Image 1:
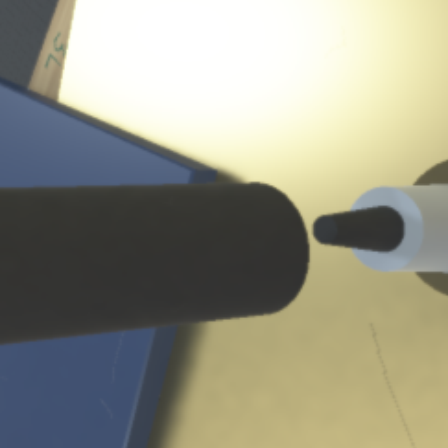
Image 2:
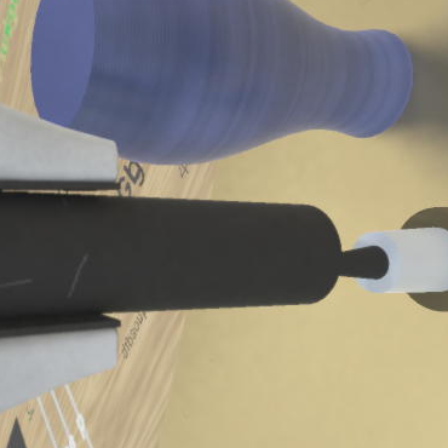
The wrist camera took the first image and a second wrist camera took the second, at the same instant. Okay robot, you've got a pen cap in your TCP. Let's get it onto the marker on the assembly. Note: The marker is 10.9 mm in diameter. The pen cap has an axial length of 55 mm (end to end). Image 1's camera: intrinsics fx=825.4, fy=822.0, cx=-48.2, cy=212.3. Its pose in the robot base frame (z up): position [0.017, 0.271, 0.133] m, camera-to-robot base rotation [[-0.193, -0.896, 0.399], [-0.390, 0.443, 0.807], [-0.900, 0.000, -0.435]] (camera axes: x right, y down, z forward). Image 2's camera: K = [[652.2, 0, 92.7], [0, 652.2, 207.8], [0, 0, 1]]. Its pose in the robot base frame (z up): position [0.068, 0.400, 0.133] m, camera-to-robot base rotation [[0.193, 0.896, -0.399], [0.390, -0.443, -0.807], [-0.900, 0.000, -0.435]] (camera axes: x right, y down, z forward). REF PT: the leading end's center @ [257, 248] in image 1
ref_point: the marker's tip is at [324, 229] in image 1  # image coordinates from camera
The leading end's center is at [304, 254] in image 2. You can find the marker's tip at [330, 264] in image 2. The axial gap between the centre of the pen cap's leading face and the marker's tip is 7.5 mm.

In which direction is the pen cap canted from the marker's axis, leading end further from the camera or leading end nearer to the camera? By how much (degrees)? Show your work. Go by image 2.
Leading end at [304, 254]
30 mm back along its center line: [123, 254]
If it were straight, that would be at [121, 261]
The difference has a component of 1.8 px nearer to the camera
At about 3.81 px/mm, that's 1.8 / 3.81 = 0.5 mm
Its tail end leans asin(0.5 / 30) = 1° that way, so its leading end points further from the camera
Answer: 1° further

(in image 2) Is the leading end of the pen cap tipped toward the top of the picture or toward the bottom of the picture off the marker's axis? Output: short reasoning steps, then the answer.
Leading end at [304, 254]
30 mm back along its center line: [123, 254]
If it were straight, that would be at [121, 261]
The difference has a component of 7.3 px toward the top of the picture
At about 8.04 px/mm, that's 7.3 / 8.04 = 0.9 mm
Its tail end leans asin(0.9 / 30) = 2° that way, so its leading end points toward the bottom of the picture
Answer: down

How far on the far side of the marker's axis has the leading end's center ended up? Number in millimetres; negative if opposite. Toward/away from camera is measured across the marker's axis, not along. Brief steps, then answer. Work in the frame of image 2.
Image 2: leading end at [304, 254], marker at [330, 264]
Image 1: leading end at [257, 248], marker at [324, 229]
Let g be the gap along the axis, d the offset away from image 2's camera, and s the offset downward in image 2
s ≈ -1.7 mm
In image 2 it looks 3.4 mm out along the axis: 0.7 g + 0.71 d + 0.01 s = 3.4
In image 1 it looks 6.7 mm out along the axis: 0.64 g - 0.76 d + 0.06 s = 6.7
Solving: g = 7.5 mm, d = -2.6 mm
Answer: -2.6
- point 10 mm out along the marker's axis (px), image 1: [257, 230]
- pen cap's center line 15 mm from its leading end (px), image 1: [145, 255]
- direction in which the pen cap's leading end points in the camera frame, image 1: [0.91, -0.03, 0.42]
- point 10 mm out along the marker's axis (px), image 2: [279, 267]
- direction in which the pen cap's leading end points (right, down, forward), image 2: [0.89, 0.03, 0.45]
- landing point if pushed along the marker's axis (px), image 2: [342, 252]
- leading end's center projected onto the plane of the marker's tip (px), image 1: [306, 247]

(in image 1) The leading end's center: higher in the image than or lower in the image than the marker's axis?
lower

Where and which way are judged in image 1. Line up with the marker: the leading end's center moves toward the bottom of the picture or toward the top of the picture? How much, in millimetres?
1.9 mm up
